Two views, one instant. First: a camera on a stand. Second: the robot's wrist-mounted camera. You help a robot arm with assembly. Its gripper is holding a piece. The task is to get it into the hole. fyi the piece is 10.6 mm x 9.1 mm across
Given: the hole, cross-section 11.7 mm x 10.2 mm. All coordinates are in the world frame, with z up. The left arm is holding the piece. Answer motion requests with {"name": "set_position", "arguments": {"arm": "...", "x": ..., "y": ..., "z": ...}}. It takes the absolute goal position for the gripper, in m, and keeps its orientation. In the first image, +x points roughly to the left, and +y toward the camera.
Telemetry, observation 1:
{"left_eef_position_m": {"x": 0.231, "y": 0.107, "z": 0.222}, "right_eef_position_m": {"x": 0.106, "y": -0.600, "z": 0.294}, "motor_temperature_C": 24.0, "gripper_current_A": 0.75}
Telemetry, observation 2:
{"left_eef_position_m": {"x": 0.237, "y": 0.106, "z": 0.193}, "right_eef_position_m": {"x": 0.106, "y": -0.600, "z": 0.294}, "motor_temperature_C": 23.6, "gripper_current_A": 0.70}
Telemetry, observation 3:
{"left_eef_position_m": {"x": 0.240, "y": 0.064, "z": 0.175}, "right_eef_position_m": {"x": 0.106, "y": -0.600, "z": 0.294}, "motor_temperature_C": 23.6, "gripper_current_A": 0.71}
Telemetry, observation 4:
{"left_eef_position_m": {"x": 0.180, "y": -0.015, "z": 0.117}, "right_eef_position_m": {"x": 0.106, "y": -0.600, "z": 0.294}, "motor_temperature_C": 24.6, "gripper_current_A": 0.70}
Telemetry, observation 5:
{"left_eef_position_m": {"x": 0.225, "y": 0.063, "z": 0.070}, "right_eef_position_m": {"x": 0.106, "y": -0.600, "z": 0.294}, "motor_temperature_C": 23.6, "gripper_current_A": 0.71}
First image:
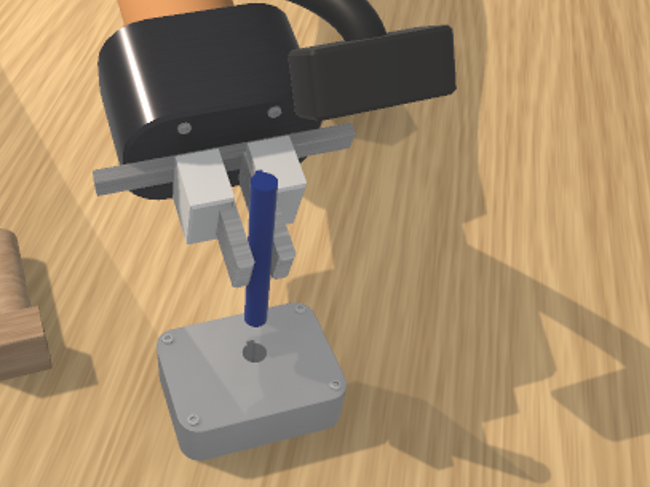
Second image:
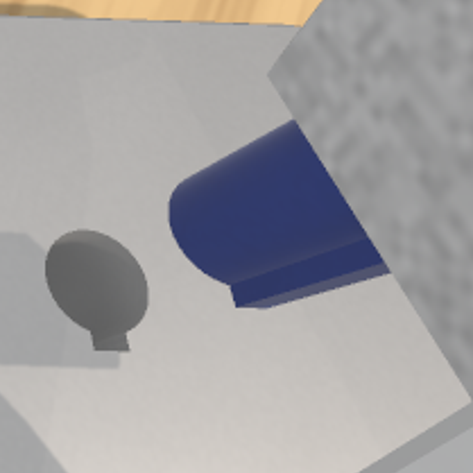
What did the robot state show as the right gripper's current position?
{"x": 0.106, "y": -0.600, "z": 0.294}
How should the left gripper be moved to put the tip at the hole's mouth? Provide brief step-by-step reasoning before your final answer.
Now at {"x": 0.225, "y": 0.063, "z": 0.070}
Move by {"x": 0.000, "y": 0.000, "z": -0.022}
x: 0.225 + 0.000 = 0.225
y: 0.063 + 0.000 = 0.063
z: 0.070 - 0.022 = 0.048
Answer: {"name": "set_position", "arguments": {"arm": "left", "x": 0.225, "y": 0.063, "z": 0.048}}
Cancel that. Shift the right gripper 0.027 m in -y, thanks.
{"name": "set_position", "arguments": {"arm": "right", "x": 0.106, "y": -0.627, "z": 0.294}}
